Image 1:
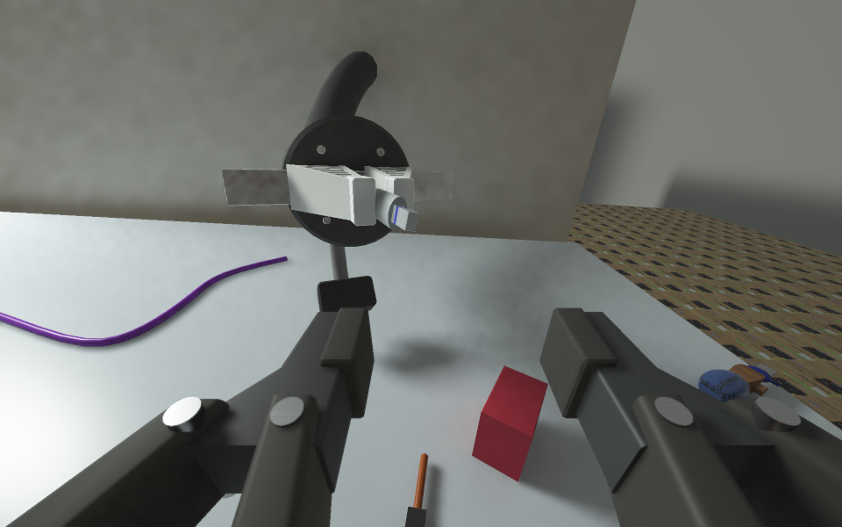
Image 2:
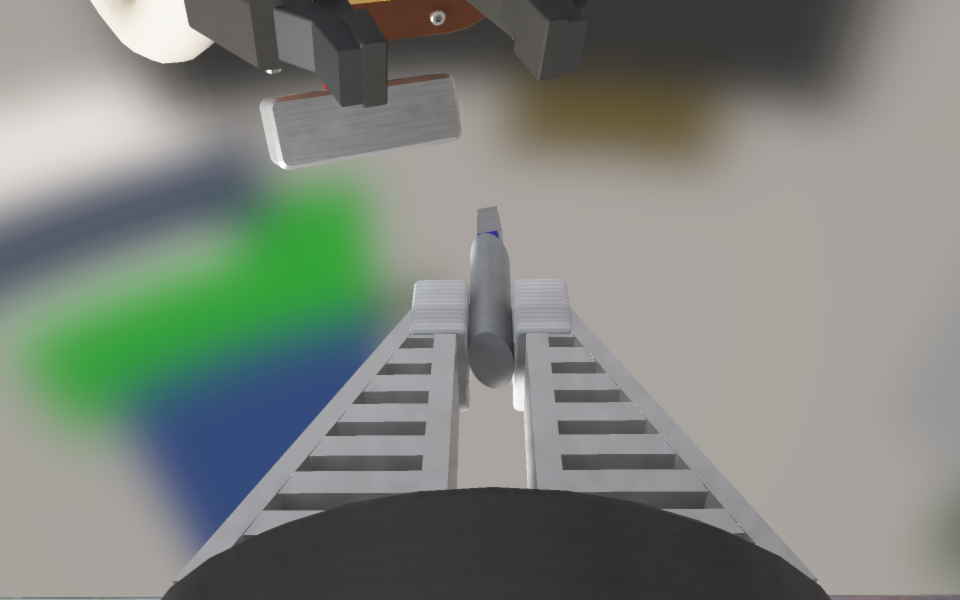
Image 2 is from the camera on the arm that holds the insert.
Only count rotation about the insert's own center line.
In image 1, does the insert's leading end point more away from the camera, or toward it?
toward
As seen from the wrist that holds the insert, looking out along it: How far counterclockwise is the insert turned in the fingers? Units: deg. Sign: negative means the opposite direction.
11
